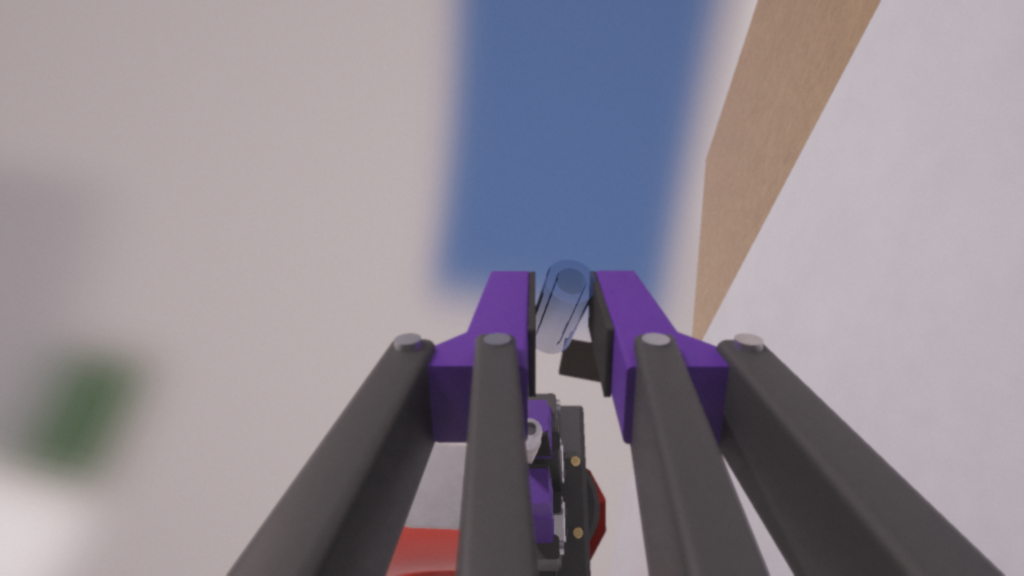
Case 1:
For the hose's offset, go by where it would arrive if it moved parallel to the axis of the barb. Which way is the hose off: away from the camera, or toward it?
away

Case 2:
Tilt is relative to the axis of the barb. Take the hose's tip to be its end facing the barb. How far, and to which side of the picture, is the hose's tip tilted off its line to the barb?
3° to the left

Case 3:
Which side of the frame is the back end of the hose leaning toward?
Right

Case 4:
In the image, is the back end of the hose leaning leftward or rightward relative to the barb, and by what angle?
Rightward, 3°

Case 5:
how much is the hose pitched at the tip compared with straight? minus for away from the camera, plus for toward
+7°

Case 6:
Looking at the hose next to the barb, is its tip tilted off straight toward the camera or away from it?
Its tip is tilted off toward the camera.
